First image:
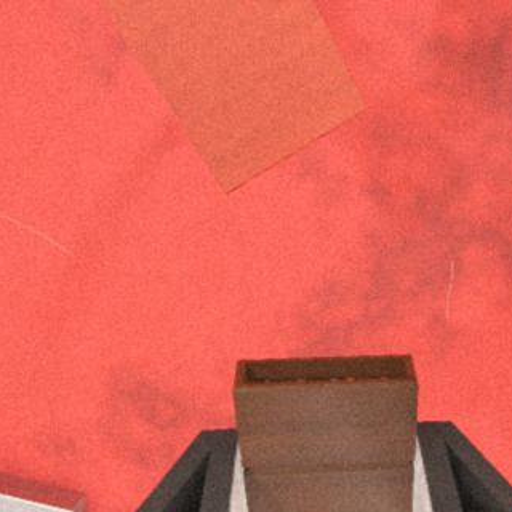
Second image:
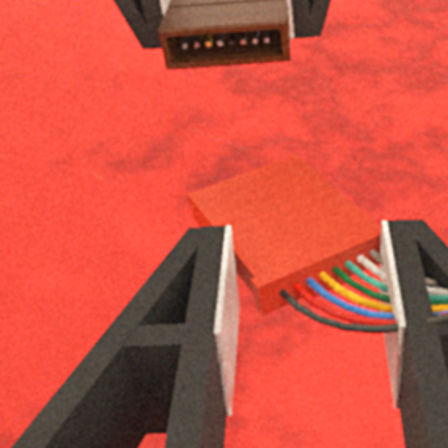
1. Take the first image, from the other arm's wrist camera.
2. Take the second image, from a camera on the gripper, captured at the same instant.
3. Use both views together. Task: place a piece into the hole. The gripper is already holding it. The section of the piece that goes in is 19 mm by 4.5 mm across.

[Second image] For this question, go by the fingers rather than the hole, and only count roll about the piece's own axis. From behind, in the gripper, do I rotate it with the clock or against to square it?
with
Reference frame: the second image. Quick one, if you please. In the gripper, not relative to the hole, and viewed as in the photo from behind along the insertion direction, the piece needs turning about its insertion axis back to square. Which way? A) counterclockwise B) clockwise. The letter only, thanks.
B
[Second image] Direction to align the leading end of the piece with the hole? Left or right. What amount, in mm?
Left, 6.2 mm
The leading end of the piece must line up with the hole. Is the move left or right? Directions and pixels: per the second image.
Left
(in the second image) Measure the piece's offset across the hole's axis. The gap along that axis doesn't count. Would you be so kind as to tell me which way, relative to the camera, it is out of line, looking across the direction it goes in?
Away from the camera
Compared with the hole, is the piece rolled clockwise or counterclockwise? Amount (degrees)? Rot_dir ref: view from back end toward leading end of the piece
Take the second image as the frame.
Counterclockwise, 2°
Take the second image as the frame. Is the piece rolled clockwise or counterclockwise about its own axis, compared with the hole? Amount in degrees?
Counterclockwise, 2°
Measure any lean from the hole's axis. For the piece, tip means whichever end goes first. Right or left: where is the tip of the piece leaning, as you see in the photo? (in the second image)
left
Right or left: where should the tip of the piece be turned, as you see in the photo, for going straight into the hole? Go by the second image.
right
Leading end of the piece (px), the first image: (295, 149)
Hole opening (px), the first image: (325, 370)
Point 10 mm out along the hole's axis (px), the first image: (322, 292)
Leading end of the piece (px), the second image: (245, 184)
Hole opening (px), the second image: (225, 46)
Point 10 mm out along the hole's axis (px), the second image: (220, 69)
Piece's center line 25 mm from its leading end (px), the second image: (324, 267)
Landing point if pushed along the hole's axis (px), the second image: (250, 124)
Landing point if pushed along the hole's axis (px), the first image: (304, 313)
